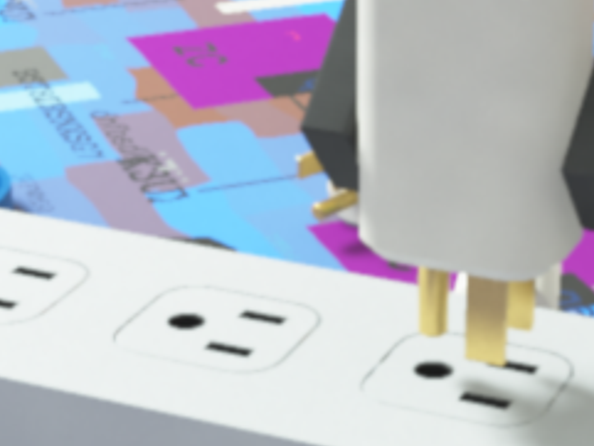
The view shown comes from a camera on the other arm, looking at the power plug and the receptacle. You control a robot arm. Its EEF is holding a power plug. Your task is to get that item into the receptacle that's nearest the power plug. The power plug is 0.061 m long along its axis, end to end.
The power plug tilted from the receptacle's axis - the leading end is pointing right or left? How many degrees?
0°
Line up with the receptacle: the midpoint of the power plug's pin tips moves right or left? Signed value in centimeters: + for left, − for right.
0.0
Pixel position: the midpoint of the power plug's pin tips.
(468, 339)
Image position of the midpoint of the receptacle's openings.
(468, 376)
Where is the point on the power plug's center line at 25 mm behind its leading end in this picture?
(472, 187)
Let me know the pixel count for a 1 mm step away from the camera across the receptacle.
2.9
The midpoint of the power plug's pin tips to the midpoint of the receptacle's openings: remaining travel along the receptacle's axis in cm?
0.7 cm
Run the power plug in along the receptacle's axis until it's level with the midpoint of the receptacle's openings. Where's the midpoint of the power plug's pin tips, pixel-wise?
(467, 376)
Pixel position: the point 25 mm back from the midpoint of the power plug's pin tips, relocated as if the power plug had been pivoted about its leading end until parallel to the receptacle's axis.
(473, 187)
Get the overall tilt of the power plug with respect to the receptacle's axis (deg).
0
